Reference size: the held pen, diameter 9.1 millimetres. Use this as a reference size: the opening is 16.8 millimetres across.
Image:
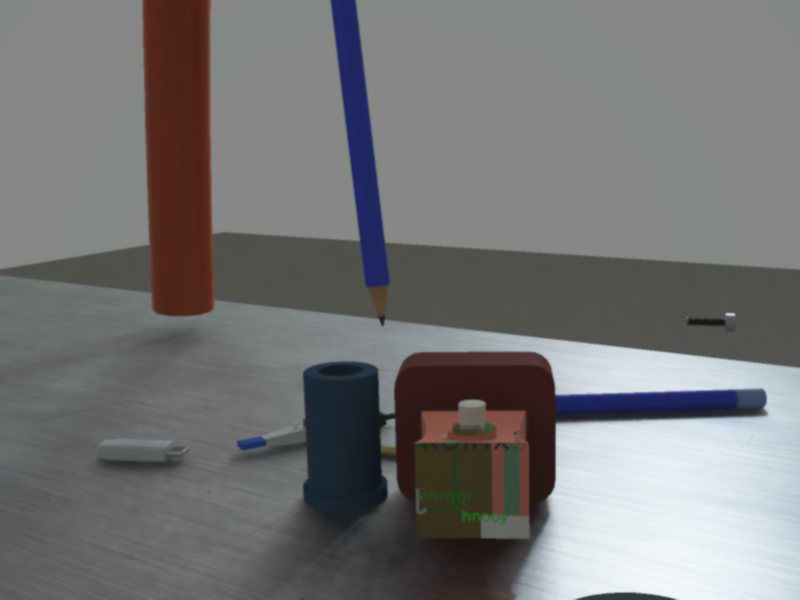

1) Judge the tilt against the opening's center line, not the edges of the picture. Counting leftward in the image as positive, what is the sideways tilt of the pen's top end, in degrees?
5°
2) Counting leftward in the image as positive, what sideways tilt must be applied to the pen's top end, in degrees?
-5°
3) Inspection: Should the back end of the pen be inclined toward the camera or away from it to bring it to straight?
The back end should be inclined 6° toward the camera.
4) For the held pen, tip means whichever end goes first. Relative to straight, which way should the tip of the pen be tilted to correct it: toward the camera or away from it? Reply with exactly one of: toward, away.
away
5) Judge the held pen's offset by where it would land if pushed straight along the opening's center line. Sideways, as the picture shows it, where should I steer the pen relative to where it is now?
Further left
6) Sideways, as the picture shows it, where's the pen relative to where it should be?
Too far right
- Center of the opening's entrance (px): x=340, y=370
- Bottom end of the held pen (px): x=382, y=325
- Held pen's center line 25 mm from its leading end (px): x=374, y=258
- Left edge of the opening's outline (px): x=317, y=371
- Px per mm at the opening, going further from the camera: 0.7
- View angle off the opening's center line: 76 degrees
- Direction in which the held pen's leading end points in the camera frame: [0.12, 0.99, 0.08]
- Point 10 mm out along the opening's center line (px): x=339, y=343
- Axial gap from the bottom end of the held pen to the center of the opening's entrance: 16 mm
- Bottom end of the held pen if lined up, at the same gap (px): x=339, y=328
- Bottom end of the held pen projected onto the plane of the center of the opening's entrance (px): x=384, y=367
